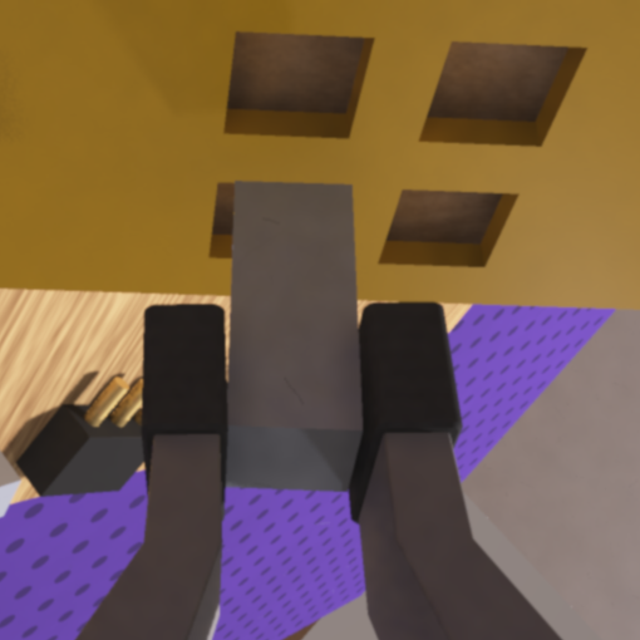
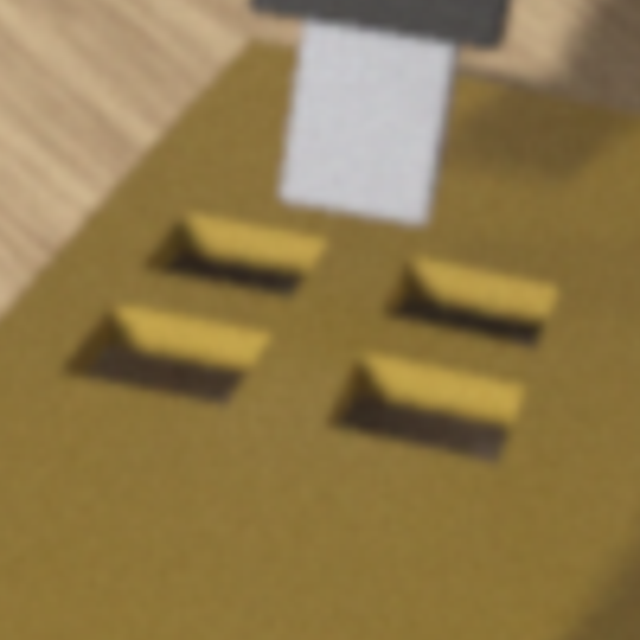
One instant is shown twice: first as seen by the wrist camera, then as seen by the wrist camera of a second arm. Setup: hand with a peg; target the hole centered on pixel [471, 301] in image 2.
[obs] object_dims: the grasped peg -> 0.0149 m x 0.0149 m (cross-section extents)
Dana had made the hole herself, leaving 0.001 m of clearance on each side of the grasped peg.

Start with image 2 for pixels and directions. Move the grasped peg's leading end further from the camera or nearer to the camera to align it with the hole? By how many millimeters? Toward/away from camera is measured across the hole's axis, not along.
nearer, 1.2 mm

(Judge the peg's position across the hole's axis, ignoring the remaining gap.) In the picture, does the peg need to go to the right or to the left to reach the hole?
It needs to go to the right.

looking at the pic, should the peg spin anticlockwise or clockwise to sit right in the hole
clockwise

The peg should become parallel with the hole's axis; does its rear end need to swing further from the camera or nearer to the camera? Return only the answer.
nearer

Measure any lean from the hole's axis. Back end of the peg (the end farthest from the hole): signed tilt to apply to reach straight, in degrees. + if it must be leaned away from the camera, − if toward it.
-3.1°
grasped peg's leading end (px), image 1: (289, 221)
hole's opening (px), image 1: (295, 88)
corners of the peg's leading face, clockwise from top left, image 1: (234, 180), (352, 184), (339, 258), (232, 255)
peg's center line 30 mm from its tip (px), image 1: (289, 415)
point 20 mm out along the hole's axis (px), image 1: (305, 206)
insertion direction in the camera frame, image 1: [0.00, -0.84, 0.54]
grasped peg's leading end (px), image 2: (361, 189)
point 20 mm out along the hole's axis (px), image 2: (500, 131)
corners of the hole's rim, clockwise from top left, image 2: (409, 256), (557, 288), (537, 349), (378, 316)
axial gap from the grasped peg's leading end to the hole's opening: 10.6 mm
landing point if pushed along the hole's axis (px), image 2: (349, 278)
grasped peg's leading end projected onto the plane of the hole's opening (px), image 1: (285, 162)
